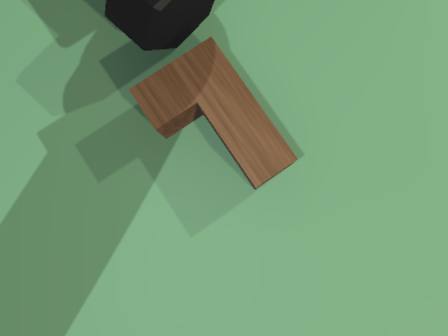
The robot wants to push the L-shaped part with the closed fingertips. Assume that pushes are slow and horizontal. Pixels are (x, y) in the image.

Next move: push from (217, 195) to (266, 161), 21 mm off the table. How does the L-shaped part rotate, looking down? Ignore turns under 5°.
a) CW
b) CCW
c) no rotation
b
